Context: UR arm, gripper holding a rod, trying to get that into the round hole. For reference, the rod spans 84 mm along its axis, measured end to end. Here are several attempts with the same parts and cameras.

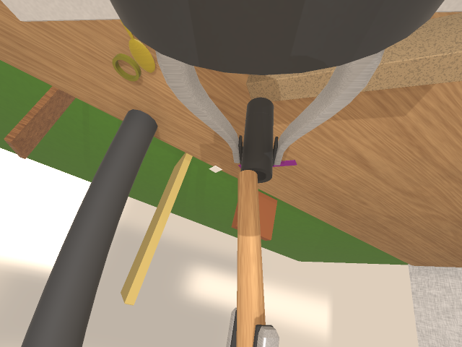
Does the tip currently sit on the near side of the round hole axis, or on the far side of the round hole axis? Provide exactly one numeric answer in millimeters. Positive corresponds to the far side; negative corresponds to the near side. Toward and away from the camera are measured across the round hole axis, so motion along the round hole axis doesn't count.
-3.3
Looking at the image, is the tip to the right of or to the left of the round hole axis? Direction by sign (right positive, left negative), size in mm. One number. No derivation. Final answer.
-5.1
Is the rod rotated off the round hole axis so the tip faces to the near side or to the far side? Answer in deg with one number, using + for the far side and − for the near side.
8
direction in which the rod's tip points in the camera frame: [0.02, -0.82, 0.57]
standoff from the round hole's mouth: 1.9 mm

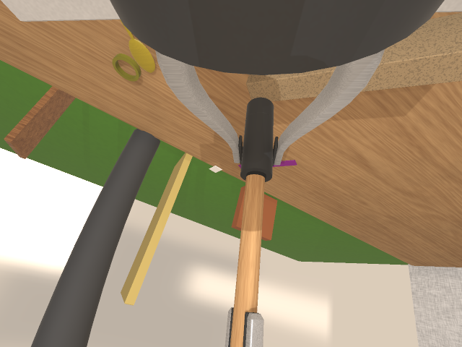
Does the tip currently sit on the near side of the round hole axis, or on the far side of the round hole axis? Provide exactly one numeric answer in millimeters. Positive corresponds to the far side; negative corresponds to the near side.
0.4
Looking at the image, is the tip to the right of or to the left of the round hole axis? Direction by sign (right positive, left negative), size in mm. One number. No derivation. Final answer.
-0.3
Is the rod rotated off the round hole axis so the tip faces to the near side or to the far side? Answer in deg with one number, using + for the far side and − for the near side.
-4
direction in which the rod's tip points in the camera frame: [0.11, -0.92, 0.37]
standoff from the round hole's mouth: 1.3 mm

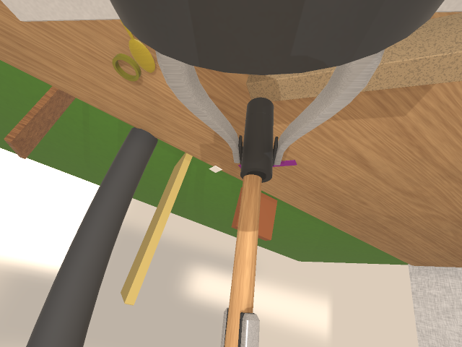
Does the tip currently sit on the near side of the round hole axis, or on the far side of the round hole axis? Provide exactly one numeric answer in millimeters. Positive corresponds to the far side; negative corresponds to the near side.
2.2
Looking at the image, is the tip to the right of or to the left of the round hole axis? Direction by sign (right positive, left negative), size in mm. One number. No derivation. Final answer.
-2.0
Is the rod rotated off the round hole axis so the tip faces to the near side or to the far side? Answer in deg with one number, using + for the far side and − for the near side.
1
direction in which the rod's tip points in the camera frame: [0.12, -0.89, 0.45]
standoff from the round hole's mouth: 1.0 mm

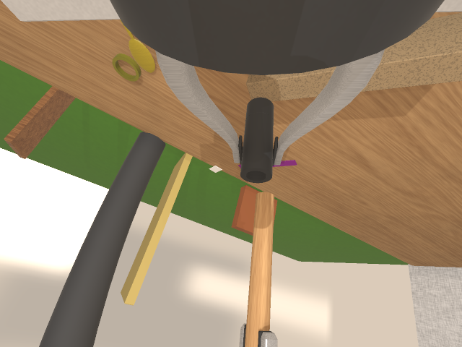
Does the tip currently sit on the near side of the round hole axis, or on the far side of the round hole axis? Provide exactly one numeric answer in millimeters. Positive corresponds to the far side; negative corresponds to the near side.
10.5
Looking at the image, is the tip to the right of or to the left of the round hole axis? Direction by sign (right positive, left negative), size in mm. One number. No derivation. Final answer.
6.0
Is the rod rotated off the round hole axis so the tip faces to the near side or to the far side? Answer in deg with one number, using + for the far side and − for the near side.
0
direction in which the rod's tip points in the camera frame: [0.12, -0.89, 0.44]
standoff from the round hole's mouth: 8.1 mm

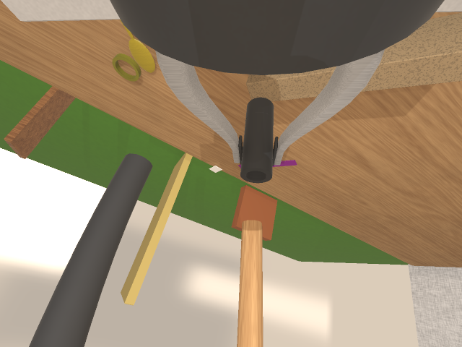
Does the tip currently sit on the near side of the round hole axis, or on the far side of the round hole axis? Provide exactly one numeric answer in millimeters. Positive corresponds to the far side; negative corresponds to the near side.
4.7
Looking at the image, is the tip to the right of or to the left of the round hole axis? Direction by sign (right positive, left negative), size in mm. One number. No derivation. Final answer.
-0.7
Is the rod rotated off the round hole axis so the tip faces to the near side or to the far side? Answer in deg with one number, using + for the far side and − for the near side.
4
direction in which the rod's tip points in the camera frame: [0.06, -0.86, 0.51]
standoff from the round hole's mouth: 28.0 mm

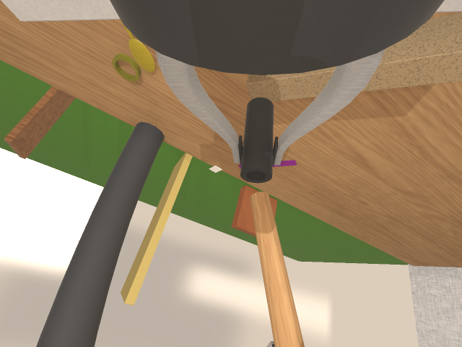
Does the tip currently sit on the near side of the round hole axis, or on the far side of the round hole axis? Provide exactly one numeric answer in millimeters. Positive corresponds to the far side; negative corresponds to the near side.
1.3
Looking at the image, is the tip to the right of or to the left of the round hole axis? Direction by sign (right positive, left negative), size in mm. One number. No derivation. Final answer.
2.6
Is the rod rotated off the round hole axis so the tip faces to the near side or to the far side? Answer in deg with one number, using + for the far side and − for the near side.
9
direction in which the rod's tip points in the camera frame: [-0.10, -0.80, 0.59]
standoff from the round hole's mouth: 13.0 mm

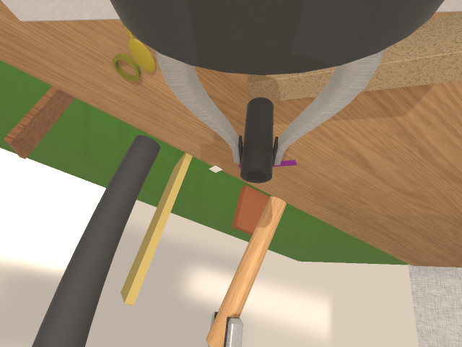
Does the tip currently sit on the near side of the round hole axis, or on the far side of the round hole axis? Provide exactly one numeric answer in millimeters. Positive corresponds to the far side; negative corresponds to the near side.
11.5
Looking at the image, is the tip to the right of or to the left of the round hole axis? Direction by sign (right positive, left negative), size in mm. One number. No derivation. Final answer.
13.6
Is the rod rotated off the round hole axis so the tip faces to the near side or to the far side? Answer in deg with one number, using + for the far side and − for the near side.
-6
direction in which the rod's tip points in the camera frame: [0.44, -0.86, 0.26]
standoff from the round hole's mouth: 10.6 mm

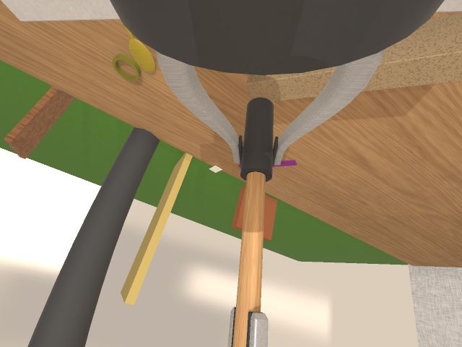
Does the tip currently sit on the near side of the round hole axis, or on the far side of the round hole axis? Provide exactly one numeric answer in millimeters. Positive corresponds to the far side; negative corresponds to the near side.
0.0
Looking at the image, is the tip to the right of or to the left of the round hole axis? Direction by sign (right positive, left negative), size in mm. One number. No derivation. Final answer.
0.0
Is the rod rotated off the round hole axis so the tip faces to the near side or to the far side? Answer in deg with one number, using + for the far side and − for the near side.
0
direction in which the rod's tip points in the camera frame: [0.10, -0.89, 0.44]
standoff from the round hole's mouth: 0.2 mm
